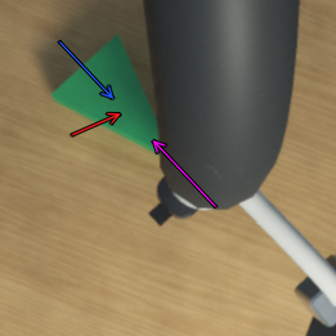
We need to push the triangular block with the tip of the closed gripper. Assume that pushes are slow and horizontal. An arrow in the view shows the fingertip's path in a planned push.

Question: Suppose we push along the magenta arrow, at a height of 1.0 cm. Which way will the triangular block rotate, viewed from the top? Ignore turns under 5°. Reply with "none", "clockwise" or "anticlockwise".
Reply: none
